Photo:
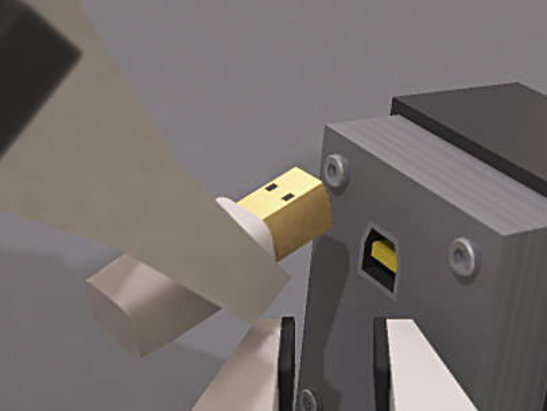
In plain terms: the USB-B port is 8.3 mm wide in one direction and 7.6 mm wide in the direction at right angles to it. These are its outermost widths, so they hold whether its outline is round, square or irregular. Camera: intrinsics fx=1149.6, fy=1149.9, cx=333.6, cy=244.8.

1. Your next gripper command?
Swing the gripped plug's rear end 19.5° toward the top of the picture, pivoting on its tip. Turn it 3.8° anticlockwise, as seen from its rear end. Shift the gripped plug 10.9 mm toward the bottom of the picture and 0.8 mm toward the viewer. Then guide it straight in.
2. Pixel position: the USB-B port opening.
[380, 258]
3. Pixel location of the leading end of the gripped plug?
[312, 194]
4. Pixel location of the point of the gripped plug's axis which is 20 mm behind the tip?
[203, 262]
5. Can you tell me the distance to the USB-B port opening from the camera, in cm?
16.9 cm
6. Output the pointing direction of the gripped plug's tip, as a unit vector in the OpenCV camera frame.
[0.73, -0.48, 0.49]
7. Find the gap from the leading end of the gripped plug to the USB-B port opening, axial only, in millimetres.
8.9 mm
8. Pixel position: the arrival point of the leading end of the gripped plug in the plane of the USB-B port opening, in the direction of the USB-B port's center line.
[363, 186]
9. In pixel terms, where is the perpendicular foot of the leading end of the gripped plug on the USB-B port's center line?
[329, 269]
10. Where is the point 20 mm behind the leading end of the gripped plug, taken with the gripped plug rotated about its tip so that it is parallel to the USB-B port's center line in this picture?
[187, 215]
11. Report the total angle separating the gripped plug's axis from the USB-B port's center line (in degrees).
19.6°
